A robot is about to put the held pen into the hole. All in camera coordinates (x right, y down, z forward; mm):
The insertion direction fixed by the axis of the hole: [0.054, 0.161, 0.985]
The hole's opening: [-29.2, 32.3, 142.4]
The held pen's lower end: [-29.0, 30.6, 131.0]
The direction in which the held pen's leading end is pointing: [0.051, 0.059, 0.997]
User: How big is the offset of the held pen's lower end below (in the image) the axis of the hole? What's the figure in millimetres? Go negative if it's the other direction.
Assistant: 0.2
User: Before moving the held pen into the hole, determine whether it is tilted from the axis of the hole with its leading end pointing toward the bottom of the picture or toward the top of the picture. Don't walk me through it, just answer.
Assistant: Up
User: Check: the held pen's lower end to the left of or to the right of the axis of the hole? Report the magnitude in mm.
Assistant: 0.8 mm right
